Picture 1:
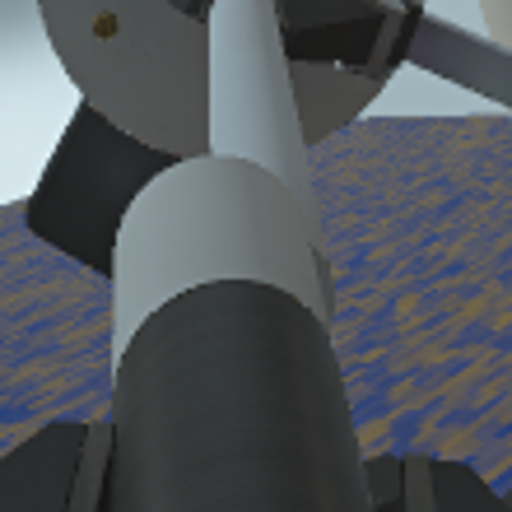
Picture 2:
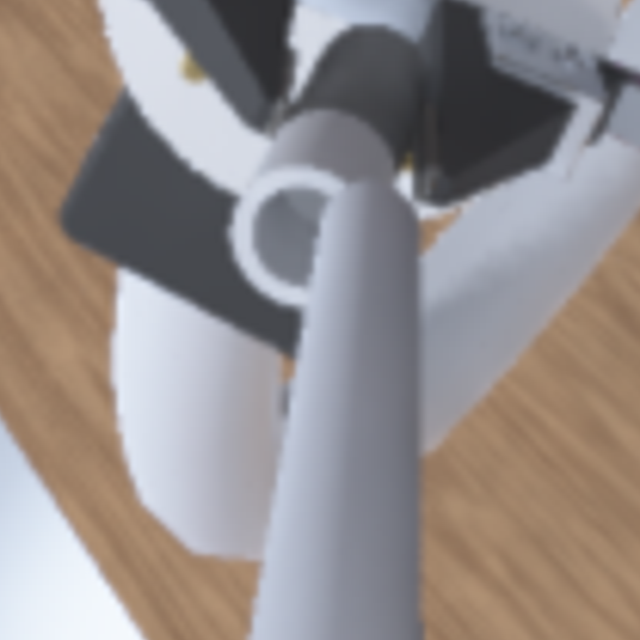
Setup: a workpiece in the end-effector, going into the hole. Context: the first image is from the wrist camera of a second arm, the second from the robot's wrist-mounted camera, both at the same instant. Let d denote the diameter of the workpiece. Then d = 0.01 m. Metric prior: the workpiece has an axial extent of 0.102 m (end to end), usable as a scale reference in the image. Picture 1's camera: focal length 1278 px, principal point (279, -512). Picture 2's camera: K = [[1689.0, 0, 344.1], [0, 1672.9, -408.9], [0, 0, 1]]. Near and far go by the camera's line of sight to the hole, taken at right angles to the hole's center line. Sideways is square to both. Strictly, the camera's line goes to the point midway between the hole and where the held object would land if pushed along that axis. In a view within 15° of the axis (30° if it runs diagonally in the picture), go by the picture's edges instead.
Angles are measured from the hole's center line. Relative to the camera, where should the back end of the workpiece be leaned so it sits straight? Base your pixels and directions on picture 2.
Away from the camera
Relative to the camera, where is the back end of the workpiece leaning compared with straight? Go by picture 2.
Toward the camera
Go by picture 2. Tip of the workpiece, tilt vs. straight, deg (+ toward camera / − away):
-8°
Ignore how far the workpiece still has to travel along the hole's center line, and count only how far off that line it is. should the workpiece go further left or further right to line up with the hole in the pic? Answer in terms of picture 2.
further left
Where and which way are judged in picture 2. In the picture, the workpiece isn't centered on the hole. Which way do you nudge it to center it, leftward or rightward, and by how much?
Leftward, 6.1 mm
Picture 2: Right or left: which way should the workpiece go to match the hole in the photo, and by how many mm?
Left, 6.1 mm
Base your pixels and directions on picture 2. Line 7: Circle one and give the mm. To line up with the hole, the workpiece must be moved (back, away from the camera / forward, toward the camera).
Back, away from the camera, 5.6 mm
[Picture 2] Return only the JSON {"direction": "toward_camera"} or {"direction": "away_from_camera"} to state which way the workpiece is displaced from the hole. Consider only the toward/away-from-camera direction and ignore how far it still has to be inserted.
{"direction": "toward_camera"}
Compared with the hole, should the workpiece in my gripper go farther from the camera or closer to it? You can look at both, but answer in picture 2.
It should go farther from the camera.
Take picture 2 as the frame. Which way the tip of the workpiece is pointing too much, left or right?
It points too much to the left.
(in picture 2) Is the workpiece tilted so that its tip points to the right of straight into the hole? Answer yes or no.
no
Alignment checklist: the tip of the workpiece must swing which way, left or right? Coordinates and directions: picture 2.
right
